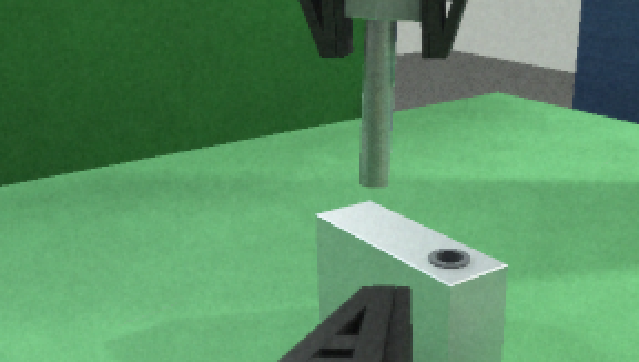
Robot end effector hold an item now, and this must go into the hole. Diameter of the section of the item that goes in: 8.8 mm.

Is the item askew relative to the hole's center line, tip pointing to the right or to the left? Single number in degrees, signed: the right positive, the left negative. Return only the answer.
-3
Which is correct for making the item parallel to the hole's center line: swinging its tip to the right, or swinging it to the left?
Right
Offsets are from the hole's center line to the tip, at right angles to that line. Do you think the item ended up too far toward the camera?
Yes
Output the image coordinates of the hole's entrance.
(449, 256)
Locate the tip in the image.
(374, 183)
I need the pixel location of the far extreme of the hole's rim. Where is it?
(449, 251)
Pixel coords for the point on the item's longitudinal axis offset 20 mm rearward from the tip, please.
(377, 115)
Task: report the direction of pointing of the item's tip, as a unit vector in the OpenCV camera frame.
[-0.08, 0.95, 0.30]
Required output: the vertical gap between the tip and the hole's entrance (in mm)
29.8 mm
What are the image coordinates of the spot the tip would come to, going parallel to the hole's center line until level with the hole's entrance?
(374, 276)
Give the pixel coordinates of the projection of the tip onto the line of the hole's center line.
(452, 169)
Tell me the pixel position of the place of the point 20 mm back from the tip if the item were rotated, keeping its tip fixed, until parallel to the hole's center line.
(373, 116)
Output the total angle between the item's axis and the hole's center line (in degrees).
5 degrees
